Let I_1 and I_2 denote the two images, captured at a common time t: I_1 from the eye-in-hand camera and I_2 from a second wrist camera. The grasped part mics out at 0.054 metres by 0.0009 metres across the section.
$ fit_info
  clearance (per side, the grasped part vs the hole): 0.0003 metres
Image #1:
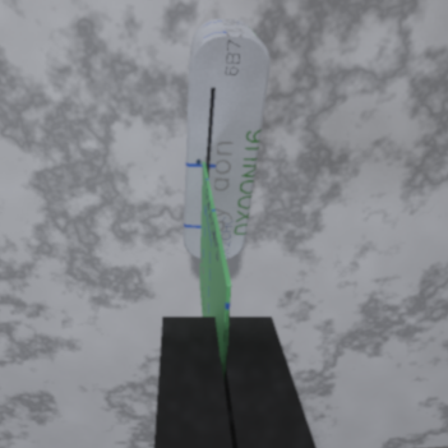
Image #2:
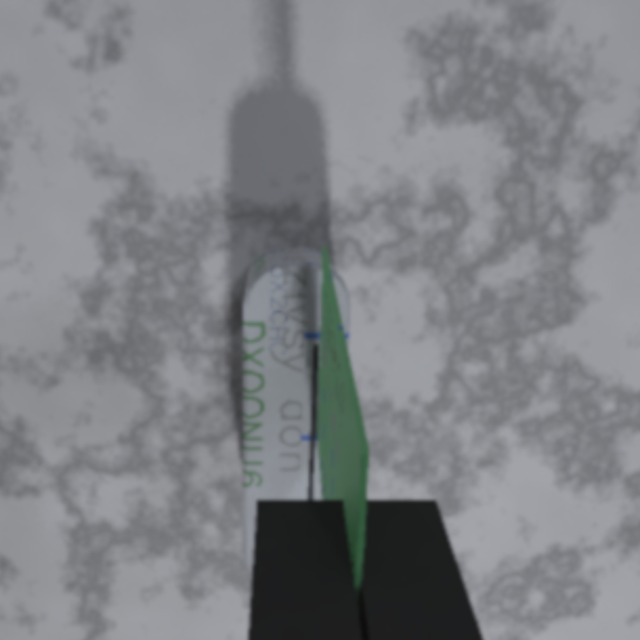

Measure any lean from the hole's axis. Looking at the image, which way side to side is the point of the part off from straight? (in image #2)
Right

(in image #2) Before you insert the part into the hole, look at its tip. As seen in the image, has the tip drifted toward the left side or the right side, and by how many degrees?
The right side, 4 degrees

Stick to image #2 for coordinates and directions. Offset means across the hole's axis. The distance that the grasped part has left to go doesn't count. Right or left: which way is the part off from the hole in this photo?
It's off to the right.

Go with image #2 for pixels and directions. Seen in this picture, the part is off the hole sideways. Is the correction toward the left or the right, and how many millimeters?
Toward the left, 8 mm

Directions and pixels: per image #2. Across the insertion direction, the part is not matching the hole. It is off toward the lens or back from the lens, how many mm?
Toward the lens, 25 mm.

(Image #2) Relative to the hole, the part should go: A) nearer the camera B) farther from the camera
B

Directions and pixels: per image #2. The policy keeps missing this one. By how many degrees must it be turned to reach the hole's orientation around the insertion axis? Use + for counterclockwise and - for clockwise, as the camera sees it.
-2°

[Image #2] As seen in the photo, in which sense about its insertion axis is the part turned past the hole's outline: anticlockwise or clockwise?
anticlockwise

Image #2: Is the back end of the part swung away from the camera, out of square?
Yes
